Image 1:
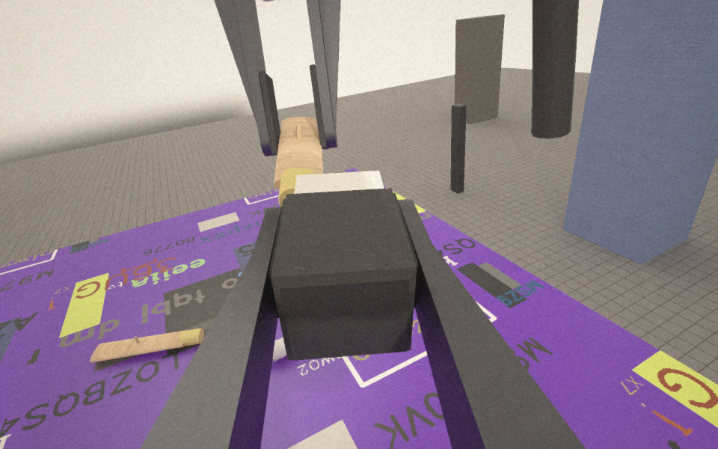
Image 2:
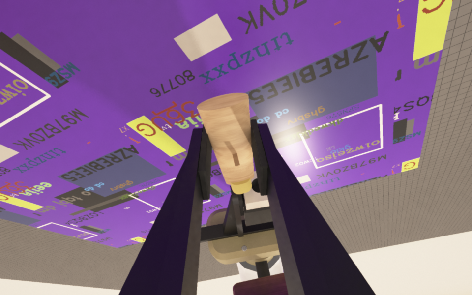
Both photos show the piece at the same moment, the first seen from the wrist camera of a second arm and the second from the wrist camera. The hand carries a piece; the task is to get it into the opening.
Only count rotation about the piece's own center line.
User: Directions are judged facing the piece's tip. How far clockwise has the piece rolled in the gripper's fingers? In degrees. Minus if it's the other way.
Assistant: 8
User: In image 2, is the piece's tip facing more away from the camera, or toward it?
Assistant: Away
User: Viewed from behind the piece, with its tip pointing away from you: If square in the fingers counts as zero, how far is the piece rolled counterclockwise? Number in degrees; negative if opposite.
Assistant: 8
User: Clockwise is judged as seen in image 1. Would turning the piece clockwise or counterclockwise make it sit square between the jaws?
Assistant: Counterclockwise
